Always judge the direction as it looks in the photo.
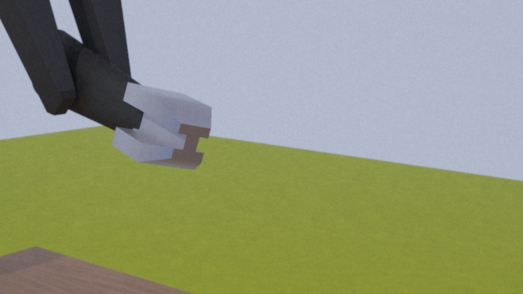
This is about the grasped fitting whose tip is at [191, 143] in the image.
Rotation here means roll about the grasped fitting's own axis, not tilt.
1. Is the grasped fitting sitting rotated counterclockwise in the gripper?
no
